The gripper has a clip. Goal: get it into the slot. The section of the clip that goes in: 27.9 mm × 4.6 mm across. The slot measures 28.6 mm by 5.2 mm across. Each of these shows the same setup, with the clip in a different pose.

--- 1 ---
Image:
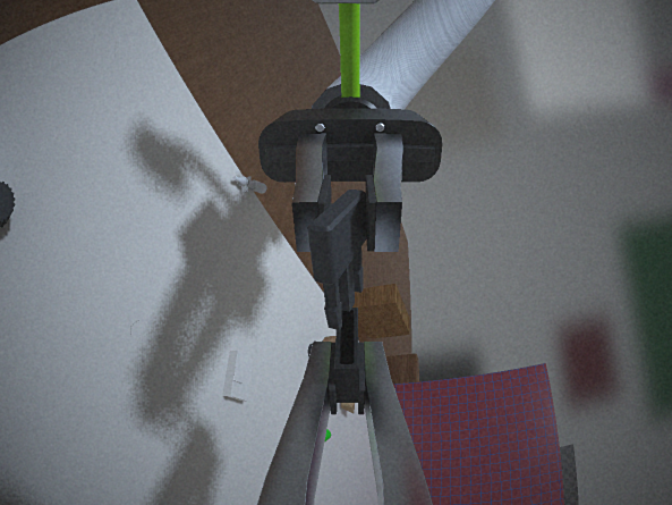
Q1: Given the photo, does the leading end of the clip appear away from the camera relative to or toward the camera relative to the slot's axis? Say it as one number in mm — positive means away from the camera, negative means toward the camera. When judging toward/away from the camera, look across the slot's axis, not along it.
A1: 5.4
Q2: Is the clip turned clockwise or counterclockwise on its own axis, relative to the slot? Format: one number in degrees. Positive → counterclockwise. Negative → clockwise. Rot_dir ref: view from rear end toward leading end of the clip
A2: -21
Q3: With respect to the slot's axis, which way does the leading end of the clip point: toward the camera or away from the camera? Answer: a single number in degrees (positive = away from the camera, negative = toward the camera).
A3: -2
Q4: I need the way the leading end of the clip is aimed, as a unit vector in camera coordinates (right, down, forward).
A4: [0.04, 0.85, 0.52]

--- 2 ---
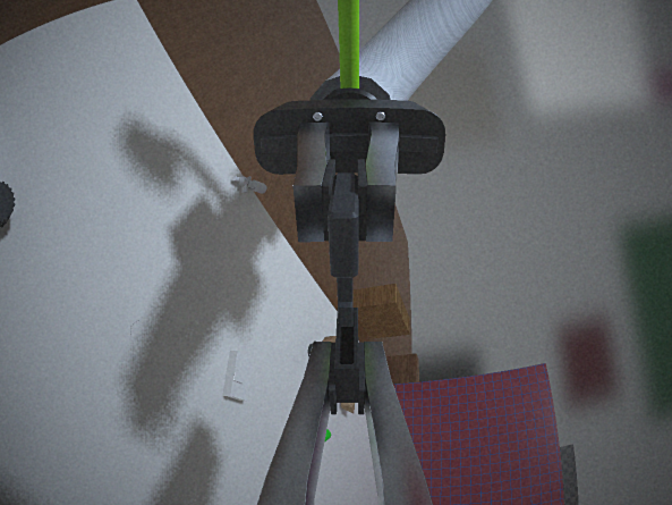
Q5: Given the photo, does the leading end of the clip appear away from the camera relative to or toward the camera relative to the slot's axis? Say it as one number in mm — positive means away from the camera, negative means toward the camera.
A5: 0.0
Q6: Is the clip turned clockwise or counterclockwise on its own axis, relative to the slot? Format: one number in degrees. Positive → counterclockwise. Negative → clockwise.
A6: 0
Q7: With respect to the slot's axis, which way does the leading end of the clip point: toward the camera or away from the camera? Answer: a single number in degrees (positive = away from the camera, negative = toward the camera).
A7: 0
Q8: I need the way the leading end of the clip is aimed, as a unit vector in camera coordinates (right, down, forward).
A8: [0.00, 0.83, 0.55]

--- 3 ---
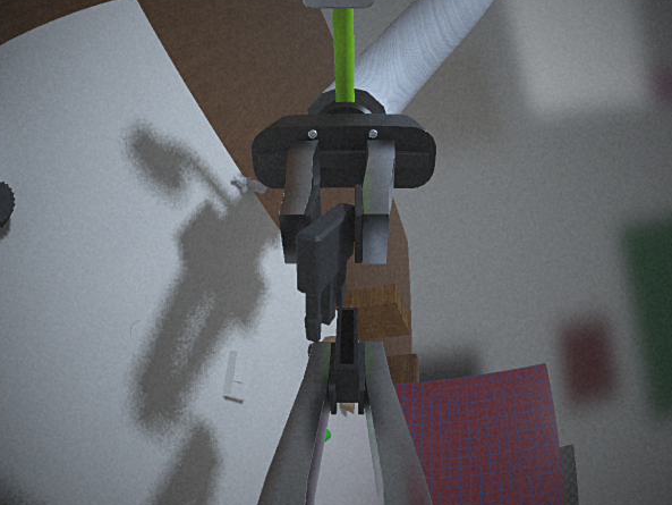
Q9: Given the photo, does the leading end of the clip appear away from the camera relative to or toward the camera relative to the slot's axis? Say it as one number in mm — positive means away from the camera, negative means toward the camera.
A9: 1.6
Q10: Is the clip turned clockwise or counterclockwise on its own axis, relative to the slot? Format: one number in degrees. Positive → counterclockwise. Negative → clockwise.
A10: -21
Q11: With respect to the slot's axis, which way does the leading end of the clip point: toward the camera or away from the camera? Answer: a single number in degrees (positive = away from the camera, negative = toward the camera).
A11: -5
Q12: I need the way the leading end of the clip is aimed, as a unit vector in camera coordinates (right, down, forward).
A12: [-0.07, 0.88, 0.47]

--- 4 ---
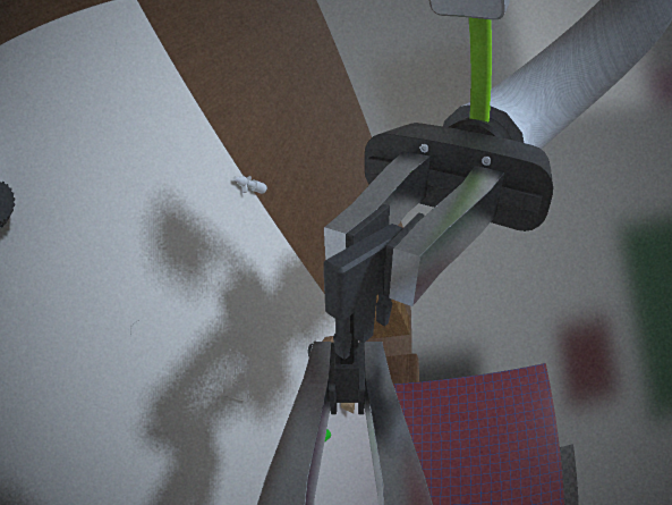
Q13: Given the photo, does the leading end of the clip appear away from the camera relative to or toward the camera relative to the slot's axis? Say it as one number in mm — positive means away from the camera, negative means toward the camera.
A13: -3.4
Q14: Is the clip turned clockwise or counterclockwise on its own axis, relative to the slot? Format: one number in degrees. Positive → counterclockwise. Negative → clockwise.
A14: -43
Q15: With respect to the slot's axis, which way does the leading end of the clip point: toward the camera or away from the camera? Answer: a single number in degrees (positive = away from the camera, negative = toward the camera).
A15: 0
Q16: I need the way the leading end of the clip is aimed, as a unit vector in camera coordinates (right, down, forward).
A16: [-0.02, 0.83, 0.56]
